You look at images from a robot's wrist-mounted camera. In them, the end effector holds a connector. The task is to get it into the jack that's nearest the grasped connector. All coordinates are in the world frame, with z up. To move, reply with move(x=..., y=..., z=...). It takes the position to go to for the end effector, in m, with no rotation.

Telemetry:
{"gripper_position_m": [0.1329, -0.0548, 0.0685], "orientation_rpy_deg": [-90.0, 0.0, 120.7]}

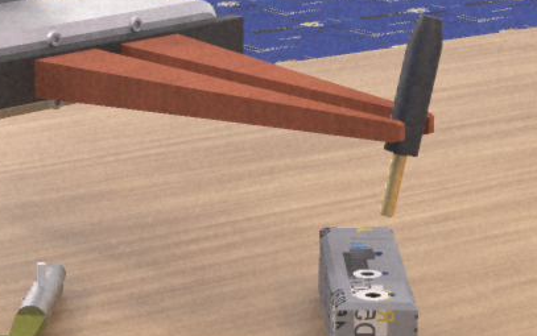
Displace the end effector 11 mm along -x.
move(x=0.1219, y=-0.0548, z=0.0685)
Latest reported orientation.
[-90.0, 0.0, 120.7]
